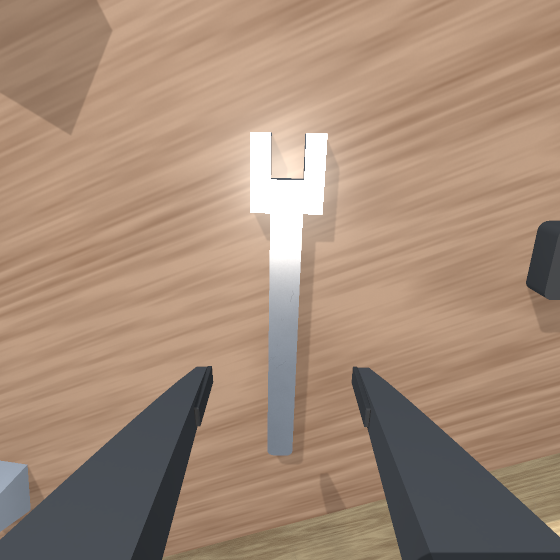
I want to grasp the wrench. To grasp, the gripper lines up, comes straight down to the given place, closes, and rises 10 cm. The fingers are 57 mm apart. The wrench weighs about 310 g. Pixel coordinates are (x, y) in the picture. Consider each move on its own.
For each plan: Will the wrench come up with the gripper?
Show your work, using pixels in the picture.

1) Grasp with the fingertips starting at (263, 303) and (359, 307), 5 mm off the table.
Way in: clear.
The fingers overlap it by 5 mm from their tips.
Width at the pads: 16 mm
Once gripped, the pads press on it head-on.
Weight: about 310 g
Center of mass: (283, 303), 1 mm horizontally from the middle of where it's gripped
The pads can hold that.
Answer: Yes

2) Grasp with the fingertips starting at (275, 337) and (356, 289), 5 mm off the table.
Way in: a finger hits the wrench at (271, 337).
Answer: No

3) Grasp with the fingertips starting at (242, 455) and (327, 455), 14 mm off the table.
Way in: clear.
Between the pads: nothing. They close 4 mm short of it.
Answer: No

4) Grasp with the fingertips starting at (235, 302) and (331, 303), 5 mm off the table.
Way in: clear.
The fingers overlap it by 5 mm from their tips.
Width at the pads: 16 mm
Once gripped, the pads press on it head-on.
Weight: about 310 g
Center of mass: (283, 303), 0 mm horizontally from the middle of where it's gripped
The pads can hold that.
Answer: Yes

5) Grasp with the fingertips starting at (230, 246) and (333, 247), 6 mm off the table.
Way in: clear.
The fingers overlap it by 4 mm from their tips.
Width at the pads: 16 mm
Once gripped, the pads press on it head-on.
Weight: about 310 g
Center of mass: (283, 303), 34 mm horizontally from the middle of where it's gripped
The pads can hold that.
Answer: Yes
